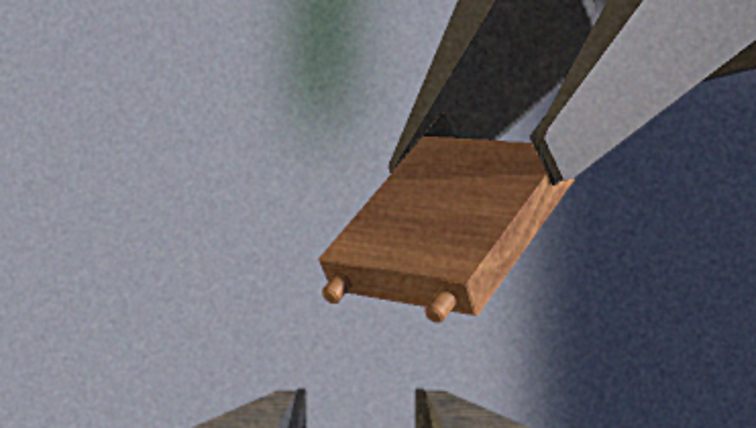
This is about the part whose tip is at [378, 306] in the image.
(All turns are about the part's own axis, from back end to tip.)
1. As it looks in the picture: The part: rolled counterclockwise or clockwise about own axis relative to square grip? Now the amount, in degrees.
Clockwise, 15.5 deg

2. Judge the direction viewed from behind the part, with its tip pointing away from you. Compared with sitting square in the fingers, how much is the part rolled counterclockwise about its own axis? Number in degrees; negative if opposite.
15.5

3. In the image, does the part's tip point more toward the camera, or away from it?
Toward
